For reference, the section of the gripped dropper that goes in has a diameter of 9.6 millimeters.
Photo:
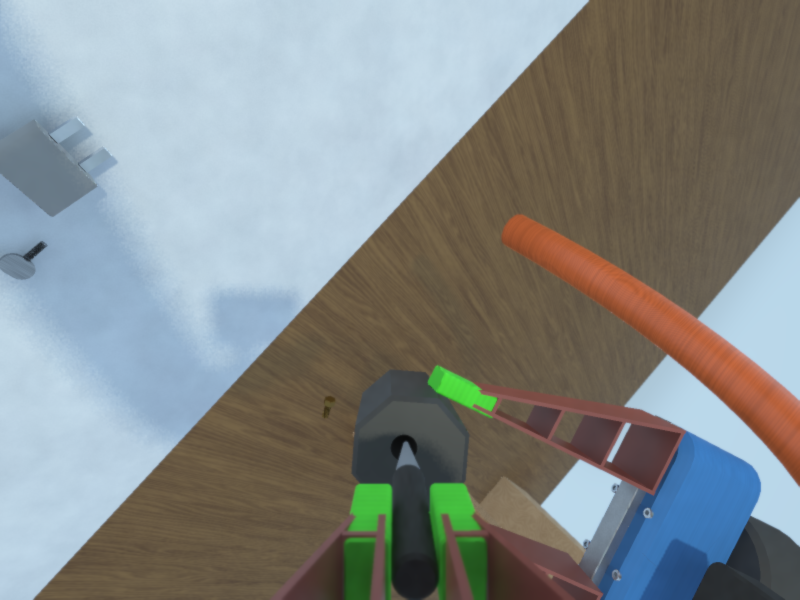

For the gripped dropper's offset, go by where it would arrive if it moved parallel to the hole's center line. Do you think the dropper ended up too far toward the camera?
Yes
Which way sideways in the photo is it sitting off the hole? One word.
right
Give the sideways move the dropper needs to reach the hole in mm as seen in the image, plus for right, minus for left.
-0.9 mm
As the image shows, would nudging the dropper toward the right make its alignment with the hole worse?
Yes
